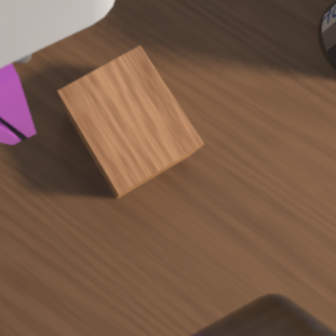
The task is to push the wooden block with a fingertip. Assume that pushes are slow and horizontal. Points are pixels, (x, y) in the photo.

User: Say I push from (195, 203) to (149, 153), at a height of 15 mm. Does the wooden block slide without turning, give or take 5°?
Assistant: Yes
